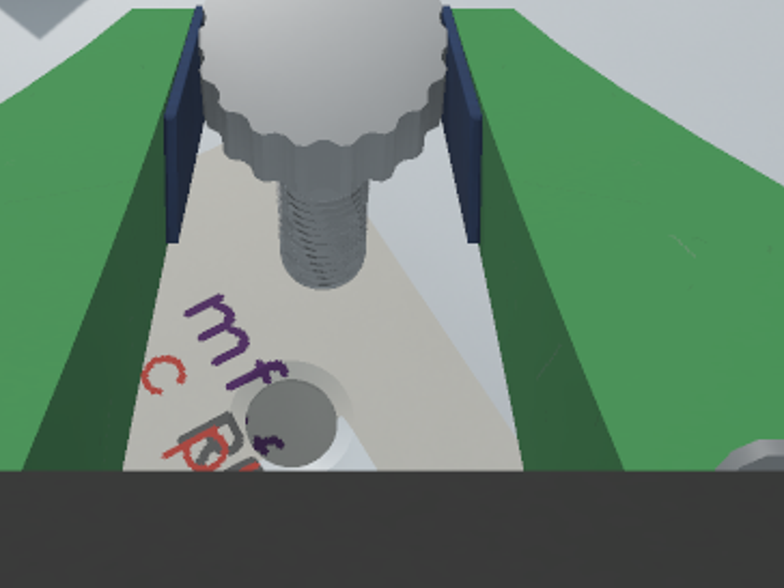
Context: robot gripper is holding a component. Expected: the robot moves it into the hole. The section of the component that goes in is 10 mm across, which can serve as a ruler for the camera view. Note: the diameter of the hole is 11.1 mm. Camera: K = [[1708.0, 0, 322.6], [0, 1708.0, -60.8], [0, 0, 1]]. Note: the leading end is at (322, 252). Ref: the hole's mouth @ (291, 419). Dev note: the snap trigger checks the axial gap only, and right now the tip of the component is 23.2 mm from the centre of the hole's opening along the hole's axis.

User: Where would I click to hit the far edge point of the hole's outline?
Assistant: (295, 376)
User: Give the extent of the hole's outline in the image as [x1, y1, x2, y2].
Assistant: [245, 376, 337, 464]
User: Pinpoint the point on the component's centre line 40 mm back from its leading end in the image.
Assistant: (322, 52)
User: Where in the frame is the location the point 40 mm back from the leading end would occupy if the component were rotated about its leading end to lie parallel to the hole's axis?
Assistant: (339, 52)
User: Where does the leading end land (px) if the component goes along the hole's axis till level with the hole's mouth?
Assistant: (315, 341)
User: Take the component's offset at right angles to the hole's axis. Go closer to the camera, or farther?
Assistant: Closer.
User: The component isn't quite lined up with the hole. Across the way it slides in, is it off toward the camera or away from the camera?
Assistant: away
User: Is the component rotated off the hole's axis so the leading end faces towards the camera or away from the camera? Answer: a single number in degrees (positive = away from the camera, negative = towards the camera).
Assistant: 0
